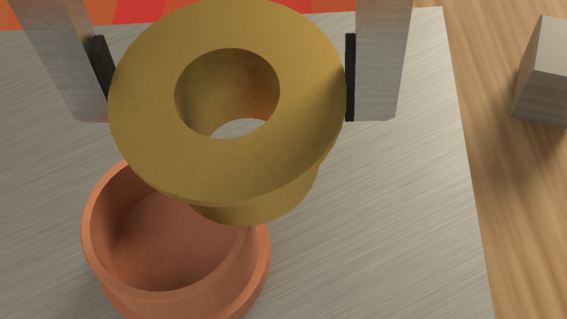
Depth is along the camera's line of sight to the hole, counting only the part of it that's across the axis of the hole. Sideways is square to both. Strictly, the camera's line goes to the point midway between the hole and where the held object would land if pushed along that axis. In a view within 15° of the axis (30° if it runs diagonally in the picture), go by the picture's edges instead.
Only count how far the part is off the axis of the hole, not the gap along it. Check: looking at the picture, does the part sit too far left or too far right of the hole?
Too far right
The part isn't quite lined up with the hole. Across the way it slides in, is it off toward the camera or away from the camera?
away
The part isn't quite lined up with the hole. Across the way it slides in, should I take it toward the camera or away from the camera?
toward
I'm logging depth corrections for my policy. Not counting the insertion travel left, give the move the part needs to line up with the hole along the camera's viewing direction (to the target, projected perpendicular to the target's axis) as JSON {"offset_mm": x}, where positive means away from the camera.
{"offset_mm": -1}
